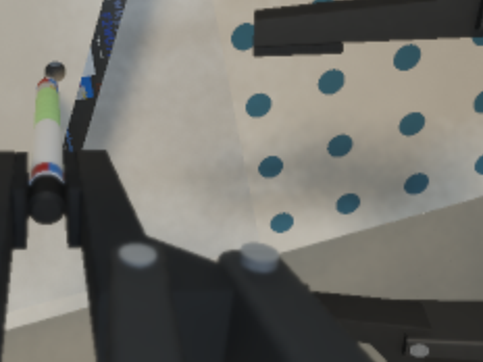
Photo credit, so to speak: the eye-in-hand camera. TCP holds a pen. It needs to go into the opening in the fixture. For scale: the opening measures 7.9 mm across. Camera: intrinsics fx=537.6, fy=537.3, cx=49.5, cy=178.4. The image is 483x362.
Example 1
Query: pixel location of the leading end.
(47, 74)
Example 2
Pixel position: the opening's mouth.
(55, 71)
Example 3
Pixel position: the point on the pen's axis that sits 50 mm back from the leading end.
(47, 119)
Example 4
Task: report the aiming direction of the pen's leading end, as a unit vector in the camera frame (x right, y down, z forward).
[0.00, -0.43, 0.90]
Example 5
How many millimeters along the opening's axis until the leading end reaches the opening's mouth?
Hard to tell when looking along the axis: roughly 0 to 10 mm. A side view would settle it.
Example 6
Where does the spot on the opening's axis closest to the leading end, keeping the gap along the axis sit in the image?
(55, 73)
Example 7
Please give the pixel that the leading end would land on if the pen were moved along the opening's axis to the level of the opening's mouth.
(47, 73)
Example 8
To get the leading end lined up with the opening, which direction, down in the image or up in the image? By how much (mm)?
up, 0.6 mm
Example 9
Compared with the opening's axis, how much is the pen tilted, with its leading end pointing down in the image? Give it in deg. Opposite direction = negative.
0
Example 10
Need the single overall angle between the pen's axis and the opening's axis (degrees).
0 degrees
